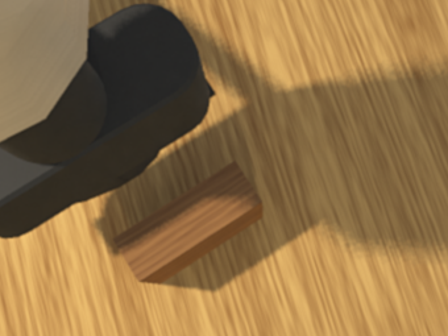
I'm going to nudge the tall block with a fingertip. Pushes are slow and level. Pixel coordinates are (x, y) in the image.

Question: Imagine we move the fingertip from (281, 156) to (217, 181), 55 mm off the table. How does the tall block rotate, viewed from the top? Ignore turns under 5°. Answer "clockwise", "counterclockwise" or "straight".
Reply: counterclockwise
